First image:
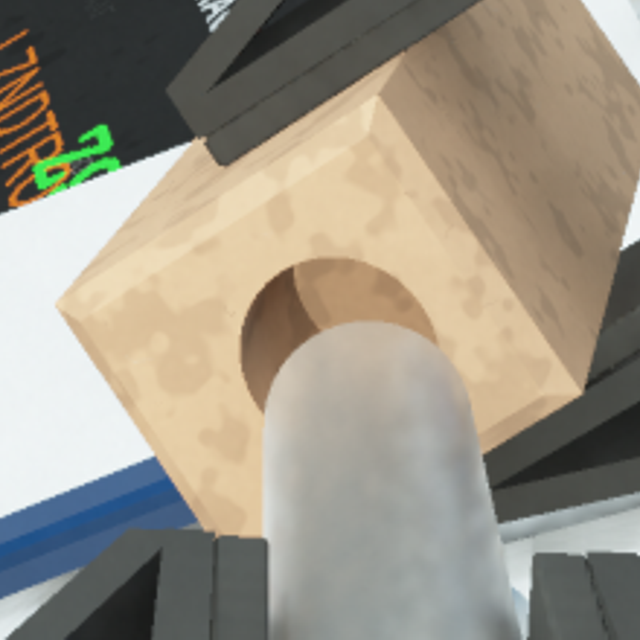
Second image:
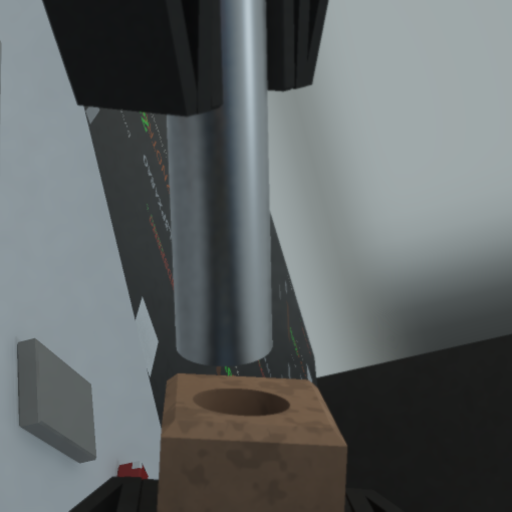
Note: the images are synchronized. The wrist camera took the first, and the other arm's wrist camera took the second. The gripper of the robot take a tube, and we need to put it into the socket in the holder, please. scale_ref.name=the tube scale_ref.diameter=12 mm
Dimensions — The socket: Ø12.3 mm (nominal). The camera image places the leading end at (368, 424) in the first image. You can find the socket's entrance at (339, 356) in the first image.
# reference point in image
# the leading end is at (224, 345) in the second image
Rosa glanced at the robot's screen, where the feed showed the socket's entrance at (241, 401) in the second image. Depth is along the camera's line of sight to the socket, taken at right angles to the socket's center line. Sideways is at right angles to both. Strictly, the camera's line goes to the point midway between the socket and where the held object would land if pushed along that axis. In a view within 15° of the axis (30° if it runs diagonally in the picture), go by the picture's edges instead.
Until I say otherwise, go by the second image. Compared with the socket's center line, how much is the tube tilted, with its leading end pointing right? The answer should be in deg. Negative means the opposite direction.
4
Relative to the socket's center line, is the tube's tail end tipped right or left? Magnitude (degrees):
left, 4°
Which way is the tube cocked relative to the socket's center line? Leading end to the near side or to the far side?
far side
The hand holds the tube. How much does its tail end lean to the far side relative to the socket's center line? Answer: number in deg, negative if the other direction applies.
-12
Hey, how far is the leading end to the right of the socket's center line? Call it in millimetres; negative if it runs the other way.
-2.5
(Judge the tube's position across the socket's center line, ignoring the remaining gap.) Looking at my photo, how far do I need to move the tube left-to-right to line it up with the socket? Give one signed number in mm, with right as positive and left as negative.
+2.5 mm
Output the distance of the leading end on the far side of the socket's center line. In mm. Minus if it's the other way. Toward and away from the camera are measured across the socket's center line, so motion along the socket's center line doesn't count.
-2.2
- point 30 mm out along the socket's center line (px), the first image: (224, 577)
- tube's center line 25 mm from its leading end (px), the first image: (387, 604)
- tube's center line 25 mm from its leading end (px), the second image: (218, 149)
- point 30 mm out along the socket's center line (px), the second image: (252, 165)
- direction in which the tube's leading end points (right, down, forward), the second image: [0.04, 0.98, 0.21]
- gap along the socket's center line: 7.5 mm
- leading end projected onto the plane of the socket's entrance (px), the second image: (221, 404)
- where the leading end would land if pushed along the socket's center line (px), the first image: (390, 375)
